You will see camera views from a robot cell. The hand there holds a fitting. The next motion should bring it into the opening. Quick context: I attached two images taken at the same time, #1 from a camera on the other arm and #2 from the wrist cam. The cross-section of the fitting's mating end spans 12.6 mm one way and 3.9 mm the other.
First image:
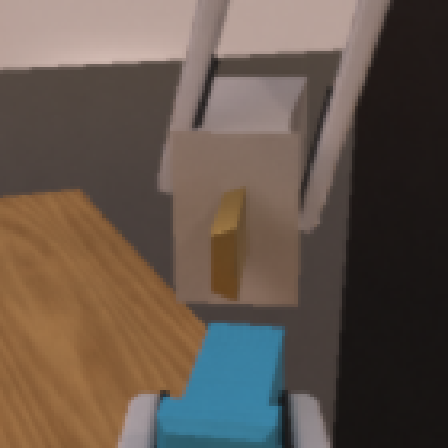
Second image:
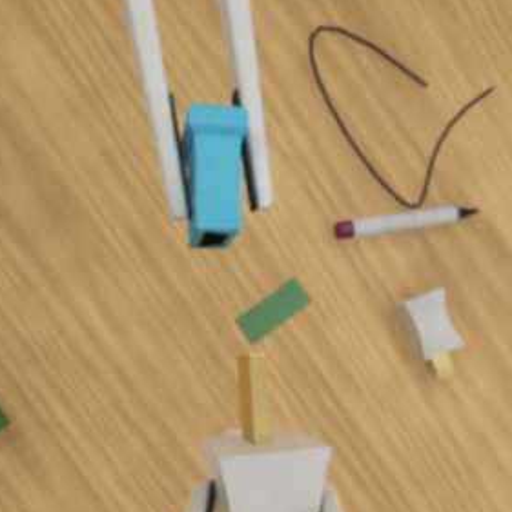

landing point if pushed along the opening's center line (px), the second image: [250, 234]
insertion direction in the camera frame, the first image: [-0.16, 0.30, -0.94]
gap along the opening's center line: 25.2 mm
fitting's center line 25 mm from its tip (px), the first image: [239, 206]
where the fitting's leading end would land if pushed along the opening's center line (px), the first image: [192, 345]
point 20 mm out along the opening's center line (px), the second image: [214, 331]
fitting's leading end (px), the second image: [251, 354]
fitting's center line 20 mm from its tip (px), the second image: [257, 449]
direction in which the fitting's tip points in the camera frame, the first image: [-0.11, 0.30, -0.95]
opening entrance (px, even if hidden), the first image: [246, 389]
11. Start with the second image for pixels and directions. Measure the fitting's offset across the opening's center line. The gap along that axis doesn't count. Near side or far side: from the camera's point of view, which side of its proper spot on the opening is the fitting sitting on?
Near side
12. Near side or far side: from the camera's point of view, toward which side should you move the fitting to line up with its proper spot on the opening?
Far side
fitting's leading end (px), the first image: [223, 264]
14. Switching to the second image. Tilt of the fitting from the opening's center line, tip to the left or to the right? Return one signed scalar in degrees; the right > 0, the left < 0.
-2.7
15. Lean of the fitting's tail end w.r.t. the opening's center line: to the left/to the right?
right
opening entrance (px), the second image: [213, 240]
